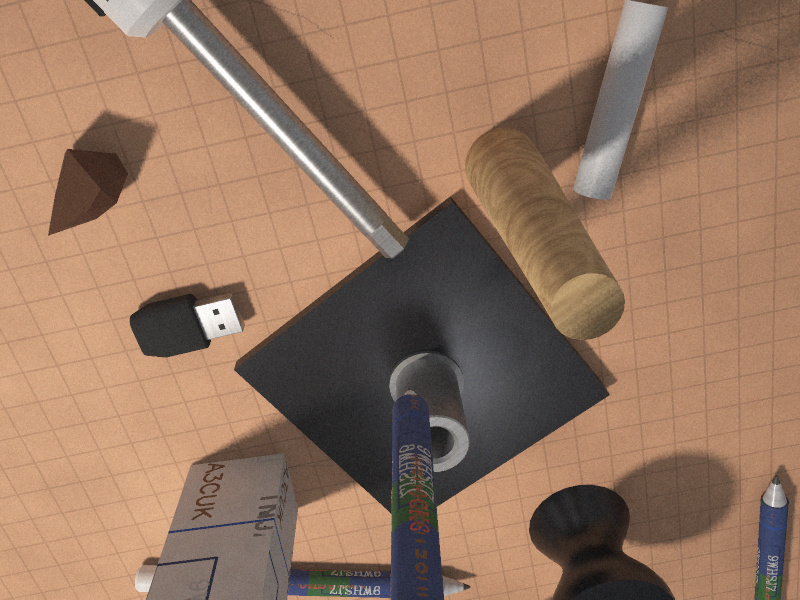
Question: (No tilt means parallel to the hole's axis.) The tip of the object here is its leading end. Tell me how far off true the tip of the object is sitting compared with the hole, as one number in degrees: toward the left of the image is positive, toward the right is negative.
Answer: -2°
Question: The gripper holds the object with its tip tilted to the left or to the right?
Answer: The tip is tilted to the right.
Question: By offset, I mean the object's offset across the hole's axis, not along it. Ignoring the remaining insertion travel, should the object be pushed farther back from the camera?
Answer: Yes.
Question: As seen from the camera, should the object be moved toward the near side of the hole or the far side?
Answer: far
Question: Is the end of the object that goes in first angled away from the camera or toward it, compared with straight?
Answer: away
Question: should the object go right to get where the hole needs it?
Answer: yes
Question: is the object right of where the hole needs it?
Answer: no
